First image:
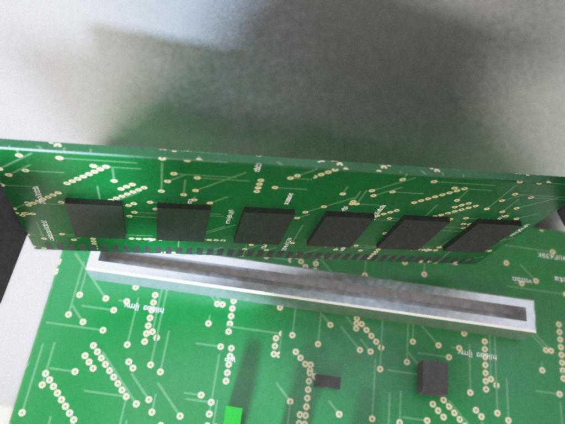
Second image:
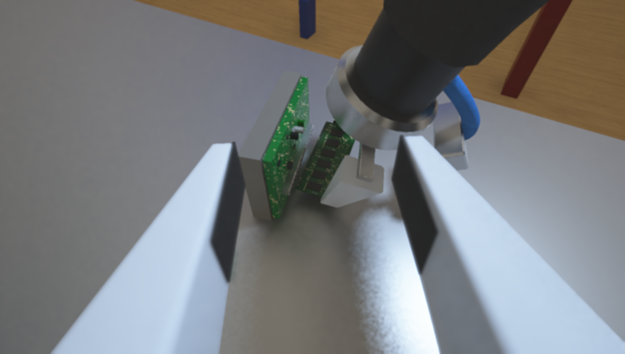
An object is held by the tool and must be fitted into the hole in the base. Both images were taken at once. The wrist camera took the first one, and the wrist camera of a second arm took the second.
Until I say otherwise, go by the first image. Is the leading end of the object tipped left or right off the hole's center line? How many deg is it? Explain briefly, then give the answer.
Leading end at [270, 254]
30 mm back along its center line: [304, 189]
If it were straight, that would be at [280, 185]
The difference has a component of 23.6 px right
At about 6.28 px/mm, that's 23.6 / 6.28 = 3.8 mm
Its tail end leans asin(3.8 / 30) = 7° that way, so its leading end points left
So: Left, 7°
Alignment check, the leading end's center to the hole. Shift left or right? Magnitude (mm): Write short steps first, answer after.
Leading end at [270, 254], hole at [314, 284]
Gap along the axis ≈ 7.1 mm
Pushed straight in, it lands at [268, 266]
Its miss has a component of 48.3 px left
Scale that way ≈ 4.65 px/mm
Offset = 48.3 / 4.65 = 10.4 mm
So: Right, 10.4 mm
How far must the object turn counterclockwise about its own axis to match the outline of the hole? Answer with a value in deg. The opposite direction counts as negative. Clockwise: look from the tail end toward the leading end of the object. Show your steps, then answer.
Across its leading end, its midline runs from [48, 246] to [464, 260]
Matched to the hole, that would run from [55, 213] to [467, 291]
So it's rolled about 9° counterclockwise
So: -9
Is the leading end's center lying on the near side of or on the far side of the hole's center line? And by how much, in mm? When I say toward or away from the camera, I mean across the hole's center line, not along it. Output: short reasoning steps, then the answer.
The first image: leading end at [270, 254], hole at [314, 284]
The second image: leading end at [311, 153], hole at [302, 157]
Let g be the gap along the axis, d the offset away from the first image's camera, and s the offset to the right in the first image
s ≈ -10.4 mm
In the first image it looks 2.5 mm out along the axis: 0.34 g + 0.93 d + 0.11 s = 2.5
In the second image it looks 8.7 mm out along the axis: 0.98 g + 0.13 d - 0.15 s = 8.7
Solving: g = 7.1 mm, d = 1.3 mm
So: Far side, 1.3 mm
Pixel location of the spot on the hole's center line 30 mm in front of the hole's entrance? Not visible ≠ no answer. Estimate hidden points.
[335, 227]
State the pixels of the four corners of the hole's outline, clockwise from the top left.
[105, 247], [522, 306], [522, 320], [101, 261]
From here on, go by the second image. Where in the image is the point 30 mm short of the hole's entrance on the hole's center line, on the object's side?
[331, 162]
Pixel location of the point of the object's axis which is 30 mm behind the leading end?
[338, 160]
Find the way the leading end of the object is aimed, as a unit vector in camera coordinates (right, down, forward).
[-0.93, -0.27, 0.24]
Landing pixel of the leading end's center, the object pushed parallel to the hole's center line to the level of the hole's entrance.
[305, 152]
